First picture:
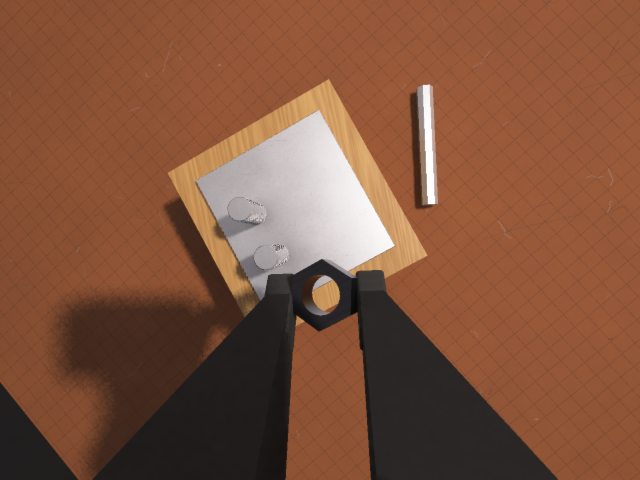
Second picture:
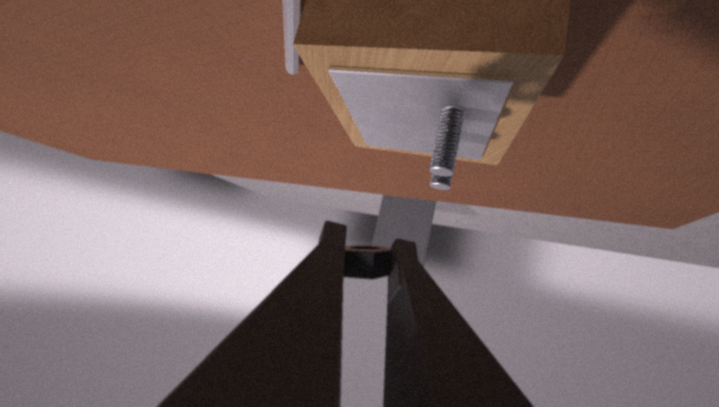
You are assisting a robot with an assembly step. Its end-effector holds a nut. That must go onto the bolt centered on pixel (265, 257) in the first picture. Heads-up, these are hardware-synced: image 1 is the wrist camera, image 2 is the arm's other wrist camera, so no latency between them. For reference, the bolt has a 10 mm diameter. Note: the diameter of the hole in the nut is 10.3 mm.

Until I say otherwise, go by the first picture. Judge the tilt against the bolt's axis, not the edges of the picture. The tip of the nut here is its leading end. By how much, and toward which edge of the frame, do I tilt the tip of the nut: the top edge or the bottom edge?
5.4° toward the top edge

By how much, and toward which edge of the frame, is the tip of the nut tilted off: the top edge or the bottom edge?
5.4° toward the bottom edge

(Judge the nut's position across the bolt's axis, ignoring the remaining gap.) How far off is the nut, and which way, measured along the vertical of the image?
8.2 mm toward the bottom

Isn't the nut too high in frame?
No

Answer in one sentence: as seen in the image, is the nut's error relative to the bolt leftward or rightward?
Its error is rightward.

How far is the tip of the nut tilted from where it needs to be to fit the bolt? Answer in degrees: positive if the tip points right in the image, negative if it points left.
+13.5°

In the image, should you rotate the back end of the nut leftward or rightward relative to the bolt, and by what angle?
Rightward, 13.5°
